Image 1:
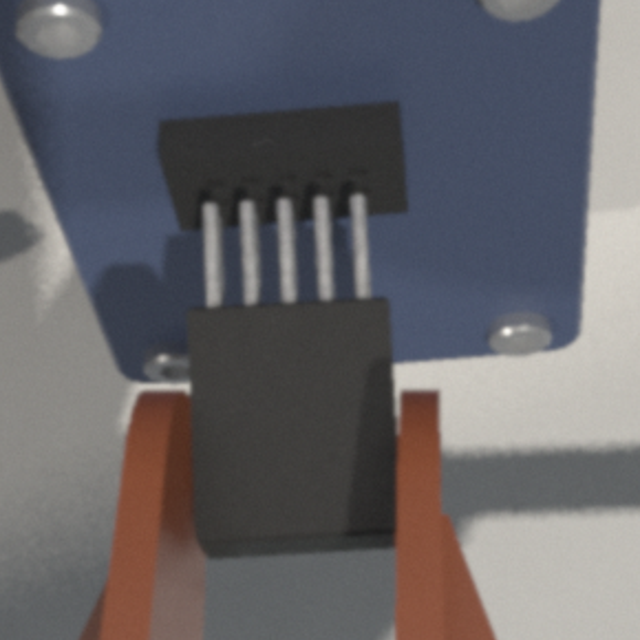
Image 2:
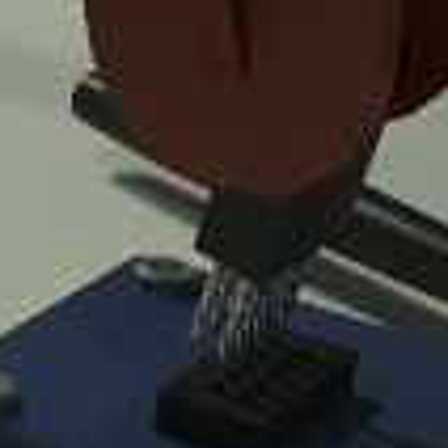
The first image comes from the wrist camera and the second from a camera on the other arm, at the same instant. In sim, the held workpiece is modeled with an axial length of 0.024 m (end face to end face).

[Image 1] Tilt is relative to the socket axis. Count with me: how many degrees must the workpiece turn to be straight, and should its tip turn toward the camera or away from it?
11.6 degrees, away from the camera.
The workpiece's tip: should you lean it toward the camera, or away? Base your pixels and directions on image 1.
away
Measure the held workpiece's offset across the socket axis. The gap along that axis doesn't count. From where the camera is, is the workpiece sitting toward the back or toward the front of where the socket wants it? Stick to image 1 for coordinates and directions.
front
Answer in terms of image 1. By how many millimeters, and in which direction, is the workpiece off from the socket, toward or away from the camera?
2.2 mm toward the camera
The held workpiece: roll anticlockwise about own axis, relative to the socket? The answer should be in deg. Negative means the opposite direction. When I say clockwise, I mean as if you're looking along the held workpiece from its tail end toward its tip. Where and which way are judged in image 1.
-1.9
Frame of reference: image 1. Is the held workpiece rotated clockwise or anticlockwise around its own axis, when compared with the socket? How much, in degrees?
Clockwise, 1.9 degrees
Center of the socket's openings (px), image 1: (287, 188)
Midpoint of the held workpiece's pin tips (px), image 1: (285, 208)
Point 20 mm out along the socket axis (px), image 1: (301, 443)
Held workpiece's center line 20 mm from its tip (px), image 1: (299, 488)
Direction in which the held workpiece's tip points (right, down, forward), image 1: [-0.06, -0.98, 0.19]
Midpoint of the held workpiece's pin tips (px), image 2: (240, 327)
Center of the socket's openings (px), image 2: (262, 369)
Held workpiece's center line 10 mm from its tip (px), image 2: (279, 216)
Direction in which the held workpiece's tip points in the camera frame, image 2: [-0.32, 0.79, 0.52]
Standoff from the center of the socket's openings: 0.30 cm
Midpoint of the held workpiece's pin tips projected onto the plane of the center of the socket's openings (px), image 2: (235, 361)
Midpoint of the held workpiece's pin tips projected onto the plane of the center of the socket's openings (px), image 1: (283, 171)
